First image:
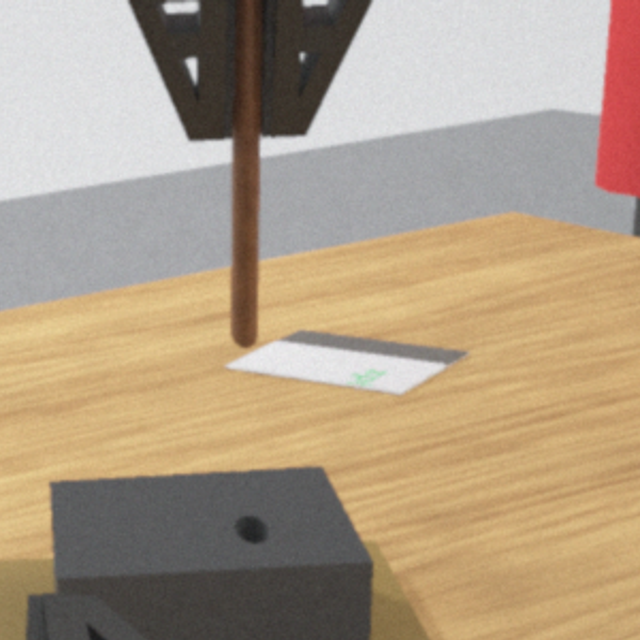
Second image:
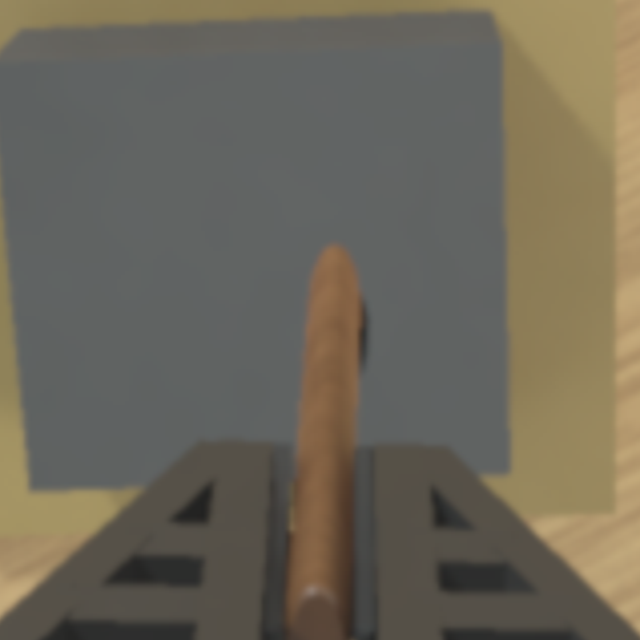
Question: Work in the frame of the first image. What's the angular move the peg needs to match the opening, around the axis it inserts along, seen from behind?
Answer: 4 degrees counterclockwise

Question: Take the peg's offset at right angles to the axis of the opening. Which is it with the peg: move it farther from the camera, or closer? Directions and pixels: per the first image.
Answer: Move it closer to the camera, 10.5 mm.

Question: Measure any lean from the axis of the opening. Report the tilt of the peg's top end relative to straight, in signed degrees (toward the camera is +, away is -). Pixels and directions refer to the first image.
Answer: +7°

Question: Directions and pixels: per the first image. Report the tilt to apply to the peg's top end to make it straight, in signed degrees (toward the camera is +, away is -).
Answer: -7°

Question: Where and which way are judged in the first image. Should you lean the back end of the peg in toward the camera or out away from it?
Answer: away

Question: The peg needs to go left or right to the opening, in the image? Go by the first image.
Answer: Right

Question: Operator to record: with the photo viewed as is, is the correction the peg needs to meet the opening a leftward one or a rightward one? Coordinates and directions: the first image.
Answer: Rightward

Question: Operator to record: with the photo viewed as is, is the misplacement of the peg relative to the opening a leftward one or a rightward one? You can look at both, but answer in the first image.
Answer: Leftward
